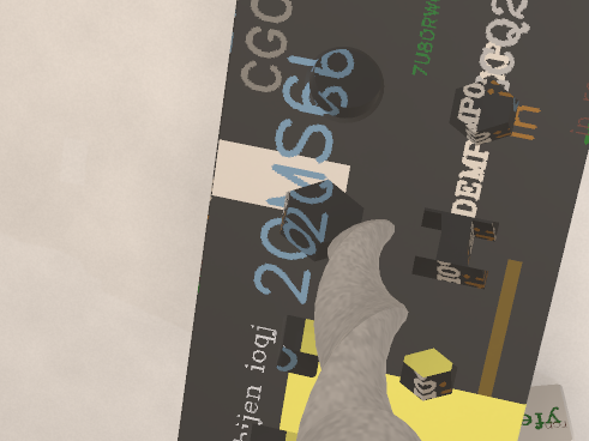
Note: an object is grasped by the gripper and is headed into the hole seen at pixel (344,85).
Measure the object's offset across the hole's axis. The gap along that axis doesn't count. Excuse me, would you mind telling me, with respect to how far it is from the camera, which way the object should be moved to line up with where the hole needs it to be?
Nearer the camera

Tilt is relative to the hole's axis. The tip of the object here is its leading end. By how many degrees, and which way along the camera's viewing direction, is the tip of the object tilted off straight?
11° away from the camera

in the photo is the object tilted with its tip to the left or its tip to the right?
left

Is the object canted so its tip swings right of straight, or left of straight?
Left

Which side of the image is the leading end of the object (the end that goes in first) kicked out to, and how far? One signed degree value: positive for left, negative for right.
3°

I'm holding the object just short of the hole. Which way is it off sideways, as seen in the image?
Right.

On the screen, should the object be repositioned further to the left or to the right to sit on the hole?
It should be repositioned further to the left.

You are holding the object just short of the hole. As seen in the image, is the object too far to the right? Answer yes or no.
Yes
